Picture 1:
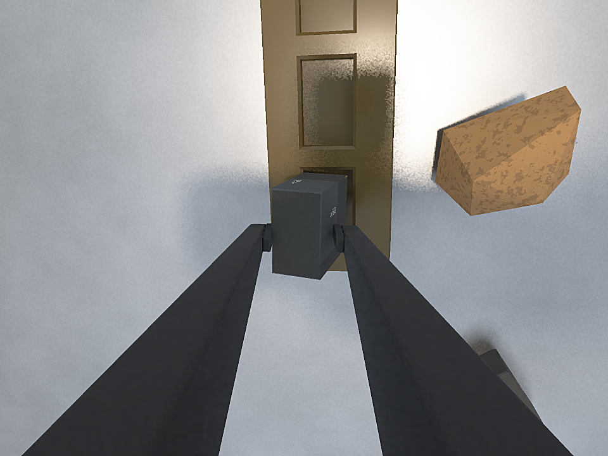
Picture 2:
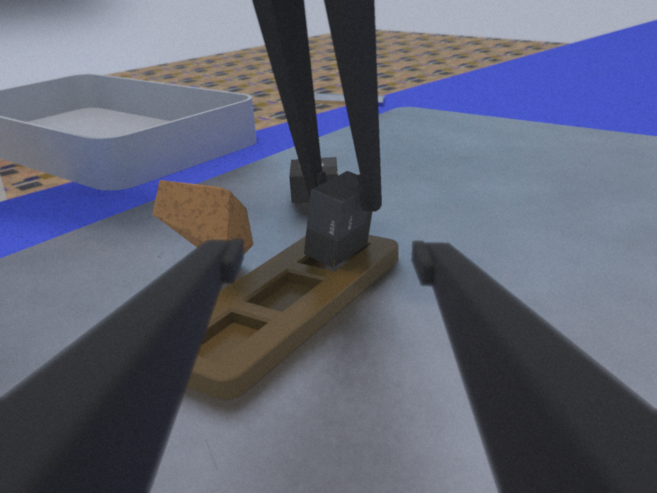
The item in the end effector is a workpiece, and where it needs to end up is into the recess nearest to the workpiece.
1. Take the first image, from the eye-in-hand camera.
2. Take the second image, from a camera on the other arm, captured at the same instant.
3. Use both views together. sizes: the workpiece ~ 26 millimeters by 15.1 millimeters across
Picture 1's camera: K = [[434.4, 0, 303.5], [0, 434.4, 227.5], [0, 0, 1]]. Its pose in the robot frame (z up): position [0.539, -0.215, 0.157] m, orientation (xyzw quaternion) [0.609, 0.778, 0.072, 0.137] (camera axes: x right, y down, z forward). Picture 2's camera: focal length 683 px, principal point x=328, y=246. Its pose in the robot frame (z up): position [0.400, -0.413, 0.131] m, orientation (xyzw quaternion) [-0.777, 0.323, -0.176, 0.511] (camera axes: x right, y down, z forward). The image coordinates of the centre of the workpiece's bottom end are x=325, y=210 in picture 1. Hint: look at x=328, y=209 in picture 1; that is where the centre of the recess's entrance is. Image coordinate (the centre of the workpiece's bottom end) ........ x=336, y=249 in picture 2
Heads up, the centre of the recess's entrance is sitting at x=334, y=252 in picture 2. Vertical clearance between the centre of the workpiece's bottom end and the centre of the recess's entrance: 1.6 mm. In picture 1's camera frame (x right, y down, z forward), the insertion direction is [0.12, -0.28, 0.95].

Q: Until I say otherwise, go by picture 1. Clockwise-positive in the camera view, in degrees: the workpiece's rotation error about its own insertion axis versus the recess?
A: 2°

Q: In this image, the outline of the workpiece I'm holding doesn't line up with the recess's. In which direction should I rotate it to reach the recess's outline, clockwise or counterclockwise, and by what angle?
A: Counterclockwise, 2°.

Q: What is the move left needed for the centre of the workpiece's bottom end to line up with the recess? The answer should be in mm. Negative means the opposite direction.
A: -1

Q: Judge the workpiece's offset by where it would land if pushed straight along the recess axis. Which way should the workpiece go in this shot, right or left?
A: It should go right.

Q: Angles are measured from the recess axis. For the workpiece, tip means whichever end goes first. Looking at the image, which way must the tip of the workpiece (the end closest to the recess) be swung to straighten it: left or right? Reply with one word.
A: left

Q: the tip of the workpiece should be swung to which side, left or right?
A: left

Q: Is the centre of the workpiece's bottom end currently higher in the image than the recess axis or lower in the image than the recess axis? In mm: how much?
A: 0 mm

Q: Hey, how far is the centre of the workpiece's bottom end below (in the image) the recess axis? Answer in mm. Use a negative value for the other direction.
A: 0
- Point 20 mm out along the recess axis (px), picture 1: x=323, y=225
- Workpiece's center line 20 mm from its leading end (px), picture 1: x=307, y=225
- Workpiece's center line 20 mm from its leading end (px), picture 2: x=341, y=208
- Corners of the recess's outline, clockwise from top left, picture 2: x=299, y=261, x=335, y=237, x=368, y=243, x=334, y=269
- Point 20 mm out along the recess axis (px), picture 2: x=332, y=209
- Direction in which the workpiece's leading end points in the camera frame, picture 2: [-0.11, 0.85, 0.51]
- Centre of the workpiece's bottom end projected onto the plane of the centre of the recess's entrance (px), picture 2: x=336, y=253
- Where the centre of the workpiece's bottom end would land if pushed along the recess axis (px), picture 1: x=325, y=209

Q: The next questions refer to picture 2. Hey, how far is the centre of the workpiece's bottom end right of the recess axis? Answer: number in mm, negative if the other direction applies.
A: +1
